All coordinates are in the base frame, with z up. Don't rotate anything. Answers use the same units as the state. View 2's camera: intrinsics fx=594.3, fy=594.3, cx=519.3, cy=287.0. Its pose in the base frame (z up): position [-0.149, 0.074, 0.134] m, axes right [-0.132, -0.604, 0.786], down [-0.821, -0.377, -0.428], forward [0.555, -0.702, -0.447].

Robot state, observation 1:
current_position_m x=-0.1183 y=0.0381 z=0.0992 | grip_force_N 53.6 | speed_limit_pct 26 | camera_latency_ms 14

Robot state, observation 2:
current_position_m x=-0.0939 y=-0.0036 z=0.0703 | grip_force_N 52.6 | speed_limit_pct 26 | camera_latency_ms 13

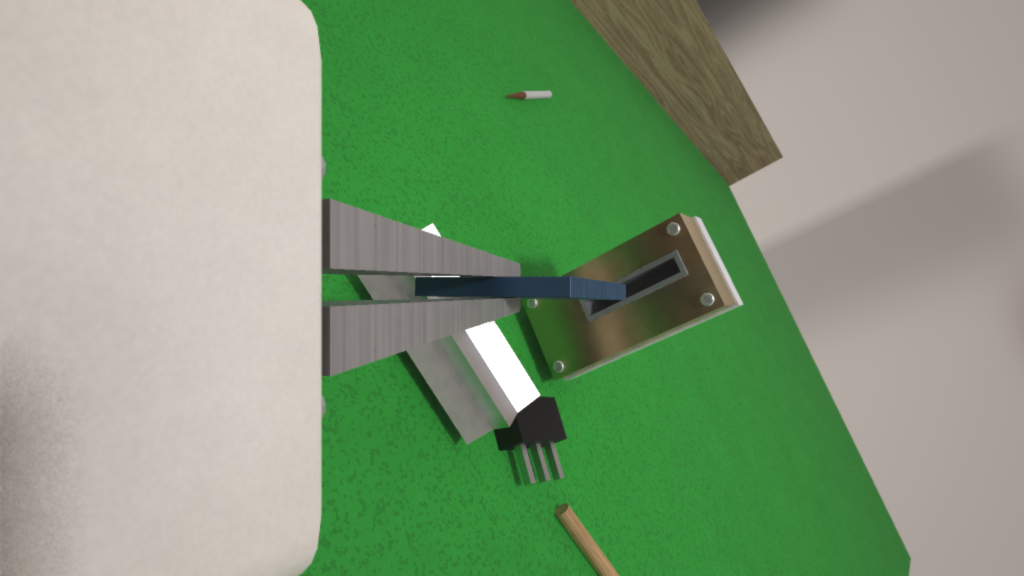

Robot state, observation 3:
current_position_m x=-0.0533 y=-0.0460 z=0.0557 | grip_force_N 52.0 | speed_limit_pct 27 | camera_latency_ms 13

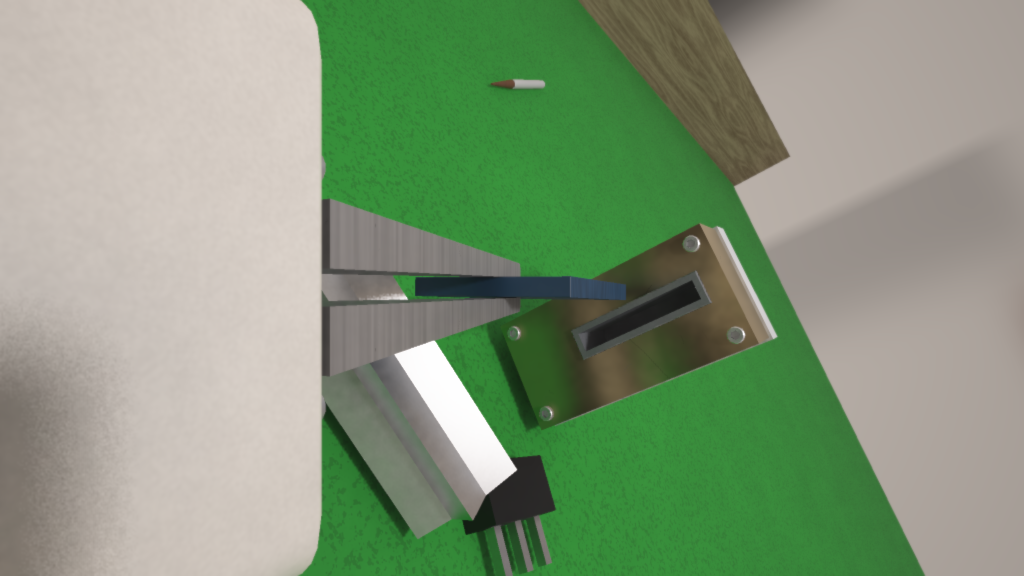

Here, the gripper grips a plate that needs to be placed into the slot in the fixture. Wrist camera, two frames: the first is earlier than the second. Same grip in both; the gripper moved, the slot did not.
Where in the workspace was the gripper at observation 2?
x=-0.0939 y=-0.0036 z=0.0703
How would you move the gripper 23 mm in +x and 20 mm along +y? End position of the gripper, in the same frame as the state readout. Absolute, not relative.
x=-0.0303 y=-0.0260 z=0.0557
